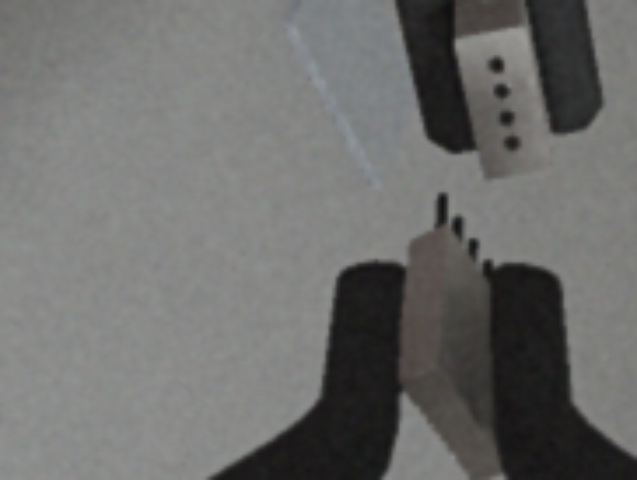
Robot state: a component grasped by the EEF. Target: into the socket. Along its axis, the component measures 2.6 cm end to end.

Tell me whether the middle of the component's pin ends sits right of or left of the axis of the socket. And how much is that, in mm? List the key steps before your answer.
Tip at (465, 231), socket at (504, 105)
Gap along the axis ≈ 10.7 mm
Pushed straight in, it lands at (464, 177)
Its miss has a component of 42.0 px left
Scale that way ≈ 11.15 px/mm
Offset = 42.0 / 11.15 = 3.8 mm
=> left, 3.8 mm
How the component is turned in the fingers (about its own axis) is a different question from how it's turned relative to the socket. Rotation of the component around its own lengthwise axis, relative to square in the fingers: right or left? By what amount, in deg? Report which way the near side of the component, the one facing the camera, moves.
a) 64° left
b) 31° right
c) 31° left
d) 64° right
c
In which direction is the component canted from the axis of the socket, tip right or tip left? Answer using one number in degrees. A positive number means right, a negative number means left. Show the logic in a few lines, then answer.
Tip at (465, 231)
20 mm back along its center line: (459, 378)
If it were straight, that would be at (466, 355)
The difference has a component of 8.6 px left
At about 13.47 px/mm, that's 8.6 / 13.47 = 0.6 mm
Its tail end leans asin(0.6 / 20) = 2° that way, so its tip points right
=> 2
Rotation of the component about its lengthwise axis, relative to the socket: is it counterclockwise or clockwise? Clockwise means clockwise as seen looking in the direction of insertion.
counterclockwise
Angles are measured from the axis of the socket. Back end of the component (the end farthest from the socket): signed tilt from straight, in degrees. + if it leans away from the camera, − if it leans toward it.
6°
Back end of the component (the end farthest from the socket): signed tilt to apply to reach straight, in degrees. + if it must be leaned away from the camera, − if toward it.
-6°
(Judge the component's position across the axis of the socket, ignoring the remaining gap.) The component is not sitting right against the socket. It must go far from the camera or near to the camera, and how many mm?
Near to the camera, by 6.9 mm.
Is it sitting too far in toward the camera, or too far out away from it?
Too far out away from it
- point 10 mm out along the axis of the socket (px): (507, 151)
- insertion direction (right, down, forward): [-0.01, -0.42, 0.91]
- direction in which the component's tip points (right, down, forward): [0.02, -0.51, 0.86]
